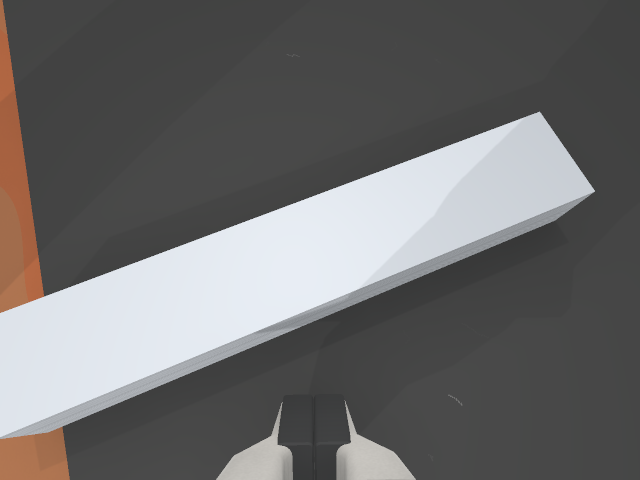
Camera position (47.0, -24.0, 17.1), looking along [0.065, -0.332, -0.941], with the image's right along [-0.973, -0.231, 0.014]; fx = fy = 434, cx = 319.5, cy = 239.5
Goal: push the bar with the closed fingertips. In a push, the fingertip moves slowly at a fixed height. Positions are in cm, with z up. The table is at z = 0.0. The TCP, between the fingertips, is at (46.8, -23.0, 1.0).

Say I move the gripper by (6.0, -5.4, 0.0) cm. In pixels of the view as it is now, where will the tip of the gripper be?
(196, 243)

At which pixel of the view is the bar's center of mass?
(305, 264)

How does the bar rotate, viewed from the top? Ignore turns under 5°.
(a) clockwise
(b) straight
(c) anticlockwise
a
